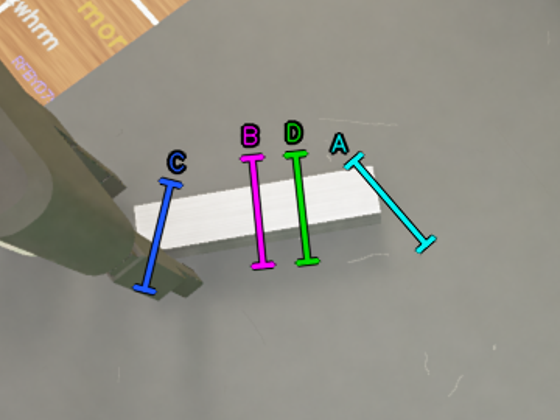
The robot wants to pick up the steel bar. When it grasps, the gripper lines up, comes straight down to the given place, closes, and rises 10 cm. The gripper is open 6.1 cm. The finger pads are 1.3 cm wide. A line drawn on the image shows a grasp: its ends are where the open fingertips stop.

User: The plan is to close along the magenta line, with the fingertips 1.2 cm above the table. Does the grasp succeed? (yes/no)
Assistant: yes
